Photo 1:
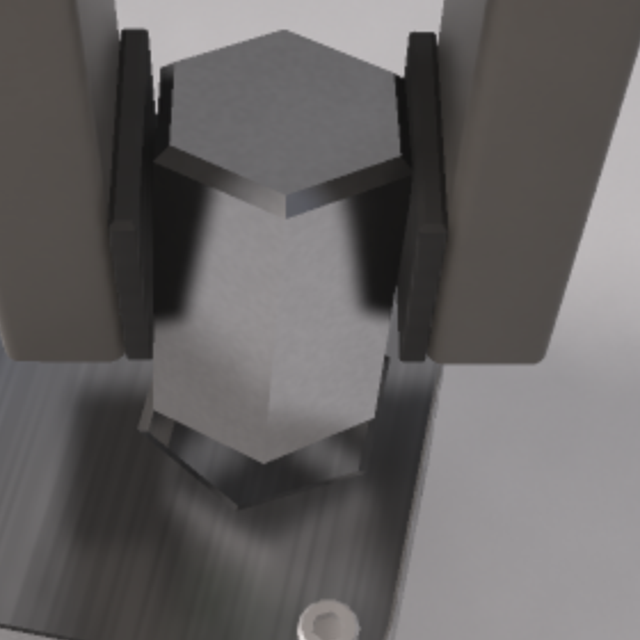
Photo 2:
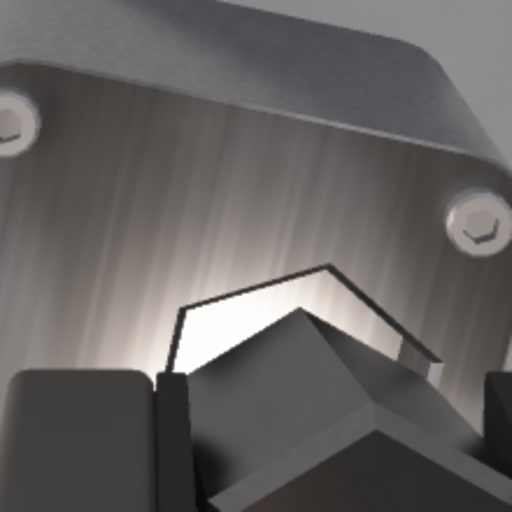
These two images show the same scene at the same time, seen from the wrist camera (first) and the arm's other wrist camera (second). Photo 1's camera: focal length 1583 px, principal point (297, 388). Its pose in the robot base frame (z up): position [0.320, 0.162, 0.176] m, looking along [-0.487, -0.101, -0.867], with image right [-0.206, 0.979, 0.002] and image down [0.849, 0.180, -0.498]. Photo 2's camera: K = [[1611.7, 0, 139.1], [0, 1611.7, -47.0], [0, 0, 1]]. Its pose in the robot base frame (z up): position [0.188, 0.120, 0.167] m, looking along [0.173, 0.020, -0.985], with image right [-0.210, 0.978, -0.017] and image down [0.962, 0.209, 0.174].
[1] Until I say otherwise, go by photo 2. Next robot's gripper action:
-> Tilt the held insert's back end 5.8° left and 10.4° away from the camera, pivoting on its leading end. Roll it 12.1° clockwise, as seen from its back end. Move the held insert 1.0 mm towards the camera. Then push it straight in.

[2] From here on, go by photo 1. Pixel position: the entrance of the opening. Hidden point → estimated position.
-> (265, 393)

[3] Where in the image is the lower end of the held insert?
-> (263, 374)

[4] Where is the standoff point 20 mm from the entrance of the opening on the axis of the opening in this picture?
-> (262, 280)

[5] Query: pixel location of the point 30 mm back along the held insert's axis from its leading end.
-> (283, 128)

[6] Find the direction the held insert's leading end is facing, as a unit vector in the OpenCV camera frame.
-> [-0.07, 0.66, 0.75]

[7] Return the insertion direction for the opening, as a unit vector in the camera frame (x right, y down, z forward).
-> [0.00, 0.50, 0.87]

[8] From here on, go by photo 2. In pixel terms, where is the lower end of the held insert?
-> (297, 449)

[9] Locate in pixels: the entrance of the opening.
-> (294, 407)

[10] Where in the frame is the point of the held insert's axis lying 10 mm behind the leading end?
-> (318, 488)

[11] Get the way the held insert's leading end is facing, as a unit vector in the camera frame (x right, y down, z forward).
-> [-0.05, 0.02, 1.00]

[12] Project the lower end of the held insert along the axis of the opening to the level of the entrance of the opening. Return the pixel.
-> (292, 418)

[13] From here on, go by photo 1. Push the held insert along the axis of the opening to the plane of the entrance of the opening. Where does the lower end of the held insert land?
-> (264, 402)

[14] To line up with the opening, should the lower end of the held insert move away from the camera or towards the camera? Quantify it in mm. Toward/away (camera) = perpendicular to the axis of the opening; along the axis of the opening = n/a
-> away, 1.0 mm

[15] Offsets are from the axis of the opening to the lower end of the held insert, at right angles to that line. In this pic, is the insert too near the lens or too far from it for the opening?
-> Too near
